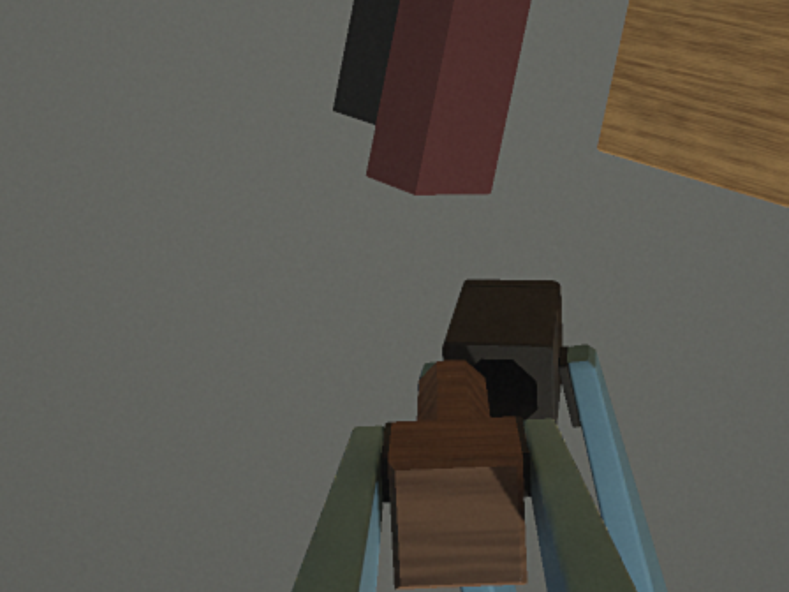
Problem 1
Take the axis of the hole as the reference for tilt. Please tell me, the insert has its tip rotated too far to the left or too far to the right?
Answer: Too far to the left.
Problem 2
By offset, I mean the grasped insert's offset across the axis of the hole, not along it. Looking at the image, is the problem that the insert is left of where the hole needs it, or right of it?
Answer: It's left of it.
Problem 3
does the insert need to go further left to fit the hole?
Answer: no
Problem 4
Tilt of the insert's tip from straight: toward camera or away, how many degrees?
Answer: Away, 12°
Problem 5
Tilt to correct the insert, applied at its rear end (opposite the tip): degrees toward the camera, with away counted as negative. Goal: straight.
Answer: -12°
